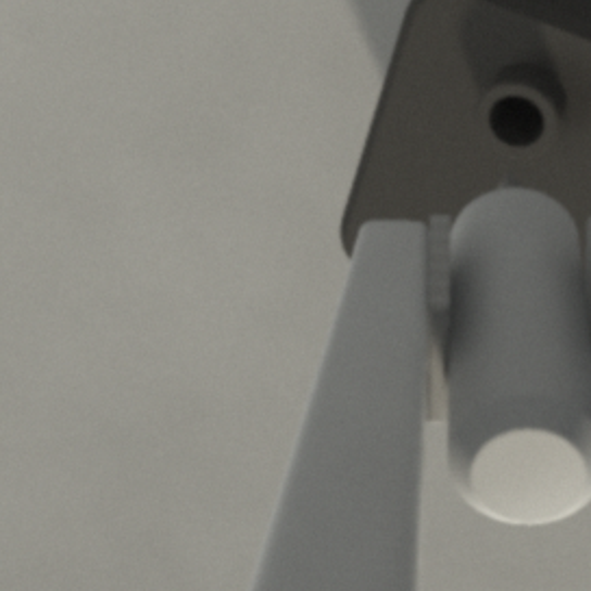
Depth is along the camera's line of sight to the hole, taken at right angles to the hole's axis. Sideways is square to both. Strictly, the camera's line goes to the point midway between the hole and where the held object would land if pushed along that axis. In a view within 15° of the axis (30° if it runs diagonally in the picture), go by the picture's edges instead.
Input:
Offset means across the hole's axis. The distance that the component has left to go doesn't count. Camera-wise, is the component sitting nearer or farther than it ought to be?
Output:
farther

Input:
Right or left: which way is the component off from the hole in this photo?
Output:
It's off to the right.

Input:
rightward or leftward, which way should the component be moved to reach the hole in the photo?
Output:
leftward

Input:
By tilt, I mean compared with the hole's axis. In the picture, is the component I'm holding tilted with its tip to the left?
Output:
Yes
